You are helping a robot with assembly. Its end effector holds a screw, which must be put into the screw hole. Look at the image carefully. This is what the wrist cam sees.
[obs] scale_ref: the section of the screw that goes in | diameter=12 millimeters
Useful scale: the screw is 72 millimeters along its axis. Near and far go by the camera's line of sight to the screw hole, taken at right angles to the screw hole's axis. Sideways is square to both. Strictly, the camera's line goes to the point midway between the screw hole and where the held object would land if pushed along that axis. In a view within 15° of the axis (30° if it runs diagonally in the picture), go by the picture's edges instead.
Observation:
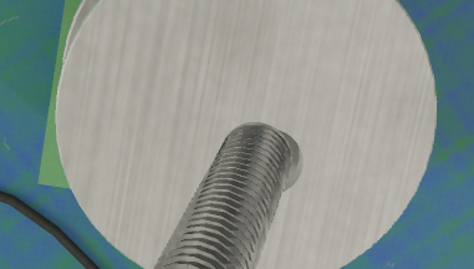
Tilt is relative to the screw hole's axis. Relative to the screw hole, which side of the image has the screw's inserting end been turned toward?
Right
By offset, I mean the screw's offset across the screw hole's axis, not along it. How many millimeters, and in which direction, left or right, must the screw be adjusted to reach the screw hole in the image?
1.0 mm, right
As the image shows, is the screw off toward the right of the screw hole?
No
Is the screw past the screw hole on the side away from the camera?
No
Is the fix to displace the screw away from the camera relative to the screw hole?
Yes
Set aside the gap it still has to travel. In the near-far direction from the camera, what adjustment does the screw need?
Move it farther from the camera.
